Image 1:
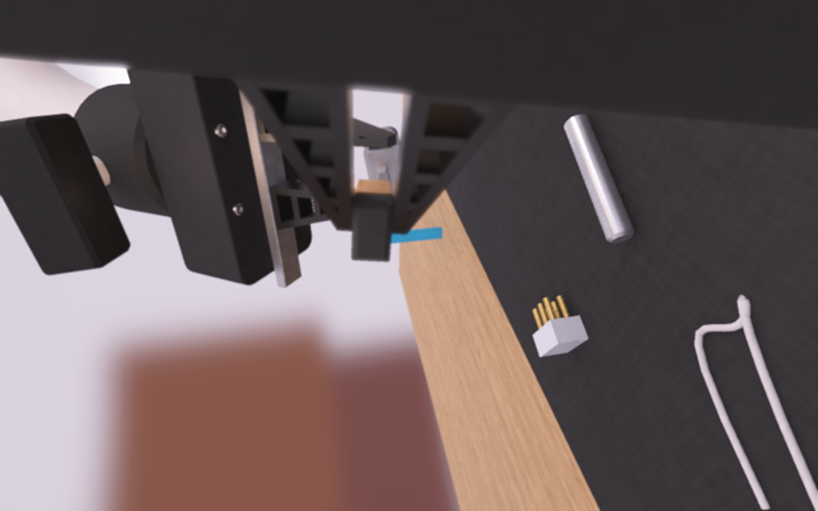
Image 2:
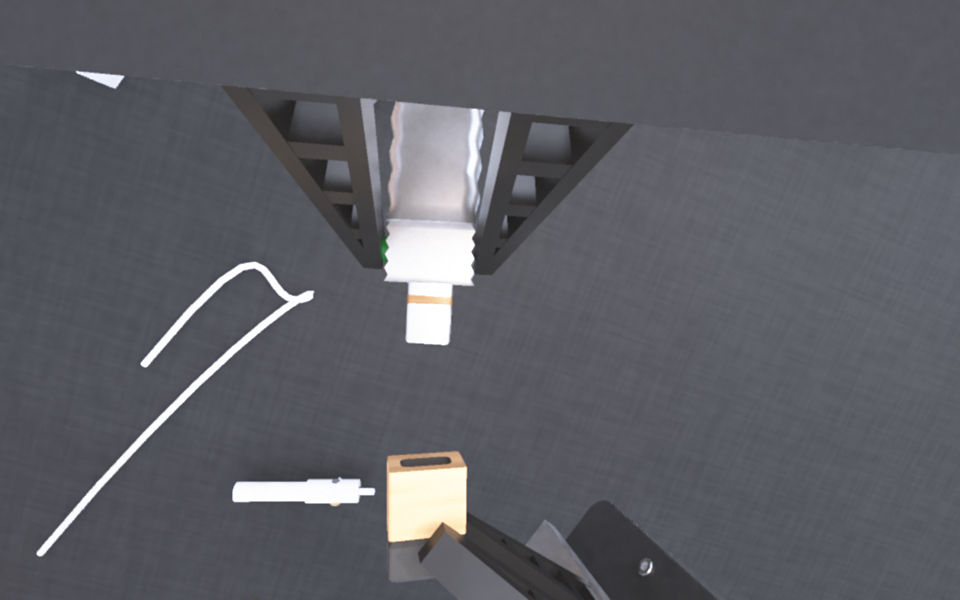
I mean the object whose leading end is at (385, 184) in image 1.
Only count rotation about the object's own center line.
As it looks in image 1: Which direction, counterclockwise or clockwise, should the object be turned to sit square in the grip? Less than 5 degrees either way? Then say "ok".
clockwise
